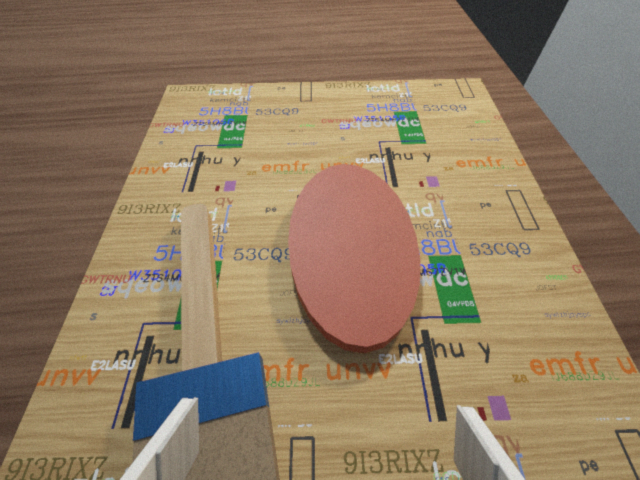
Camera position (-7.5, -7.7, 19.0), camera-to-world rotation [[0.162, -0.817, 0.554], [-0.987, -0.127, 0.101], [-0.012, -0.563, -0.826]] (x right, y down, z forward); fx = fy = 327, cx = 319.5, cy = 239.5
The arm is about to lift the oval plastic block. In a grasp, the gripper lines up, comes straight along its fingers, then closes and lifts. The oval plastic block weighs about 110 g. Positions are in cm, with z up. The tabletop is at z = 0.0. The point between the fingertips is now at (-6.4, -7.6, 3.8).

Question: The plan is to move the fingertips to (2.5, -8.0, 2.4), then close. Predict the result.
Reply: The fingers miss it, and close on air.
